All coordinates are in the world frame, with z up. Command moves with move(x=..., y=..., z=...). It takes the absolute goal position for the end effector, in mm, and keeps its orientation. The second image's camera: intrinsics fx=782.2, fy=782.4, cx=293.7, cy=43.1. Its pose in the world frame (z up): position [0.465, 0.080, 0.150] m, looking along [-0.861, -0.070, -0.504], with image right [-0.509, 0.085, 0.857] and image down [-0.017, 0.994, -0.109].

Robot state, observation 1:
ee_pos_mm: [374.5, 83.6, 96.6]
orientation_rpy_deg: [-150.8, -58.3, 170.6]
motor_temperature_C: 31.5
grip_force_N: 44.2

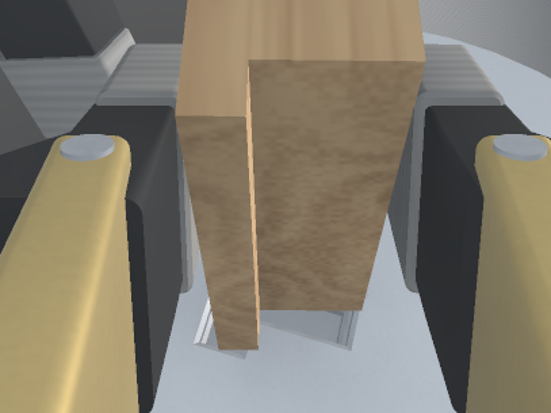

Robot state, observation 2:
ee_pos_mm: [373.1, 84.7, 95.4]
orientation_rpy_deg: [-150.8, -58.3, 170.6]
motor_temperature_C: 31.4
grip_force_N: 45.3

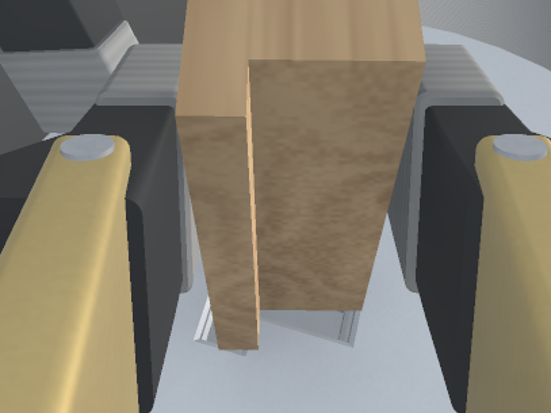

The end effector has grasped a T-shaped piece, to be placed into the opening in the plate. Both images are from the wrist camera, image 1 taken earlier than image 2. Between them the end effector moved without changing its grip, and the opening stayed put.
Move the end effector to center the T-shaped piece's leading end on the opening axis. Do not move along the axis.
move(x=373.2, y=84.8, z=95.4)
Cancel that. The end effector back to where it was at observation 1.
move(x=374.5, y=83.6, z=96.6)
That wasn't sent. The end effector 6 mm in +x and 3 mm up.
move(x=379.1, y=84.7, z=98.4)
